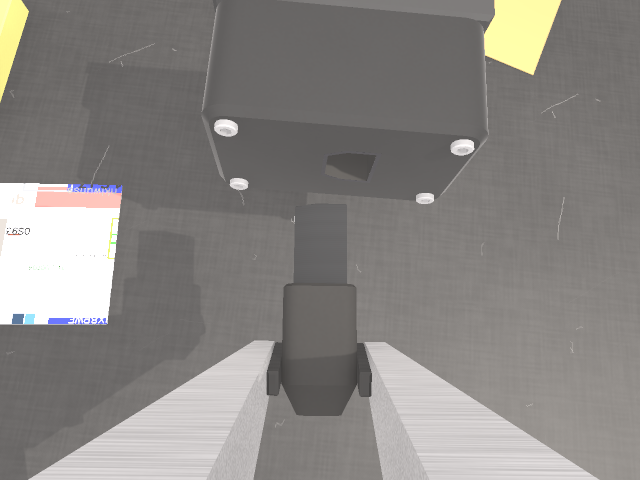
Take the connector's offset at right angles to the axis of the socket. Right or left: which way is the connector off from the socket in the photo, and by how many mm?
Left, 6.0 mm
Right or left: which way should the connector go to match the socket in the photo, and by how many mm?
Right, 6.0 mm
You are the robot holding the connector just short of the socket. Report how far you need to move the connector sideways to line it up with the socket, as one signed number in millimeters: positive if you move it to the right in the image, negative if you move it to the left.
+6.0 mm
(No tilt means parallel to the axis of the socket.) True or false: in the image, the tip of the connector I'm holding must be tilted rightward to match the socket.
True
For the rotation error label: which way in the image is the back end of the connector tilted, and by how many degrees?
Right, 3°
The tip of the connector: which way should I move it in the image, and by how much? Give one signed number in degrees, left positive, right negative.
-3°
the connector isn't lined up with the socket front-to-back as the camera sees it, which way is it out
forward, toward the camera
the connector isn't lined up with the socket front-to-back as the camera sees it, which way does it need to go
back, away from the camera
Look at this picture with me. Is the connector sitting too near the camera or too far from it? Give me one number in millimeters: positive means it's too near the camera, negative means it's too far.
+7.4 mm
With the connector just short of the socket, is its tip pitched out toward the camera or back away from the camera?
Out toward the camera
